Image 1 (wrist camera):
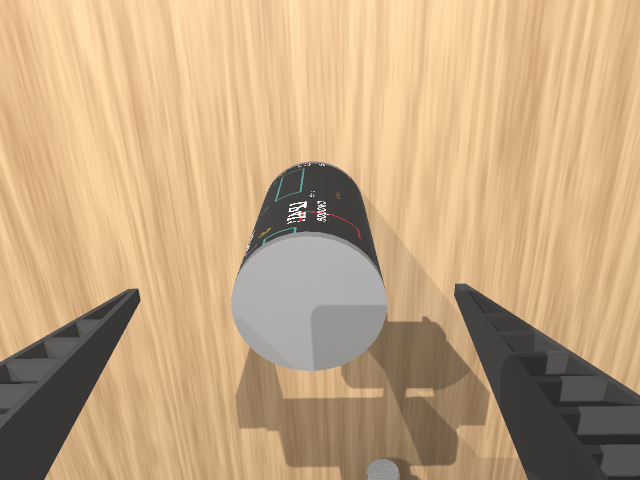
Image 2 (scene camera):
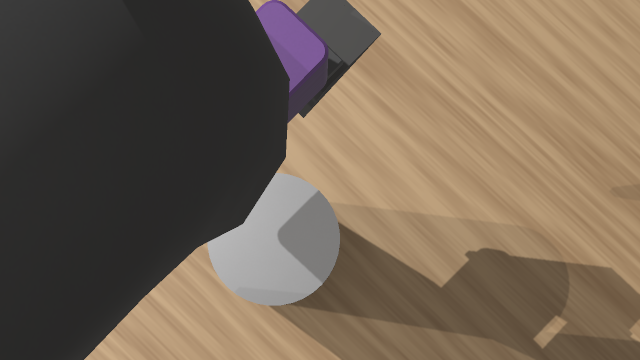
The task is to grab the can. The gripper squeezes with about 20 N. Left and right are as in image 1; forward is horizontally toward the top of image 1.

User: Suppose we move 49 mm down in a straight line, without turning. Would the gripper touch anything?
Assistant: No.
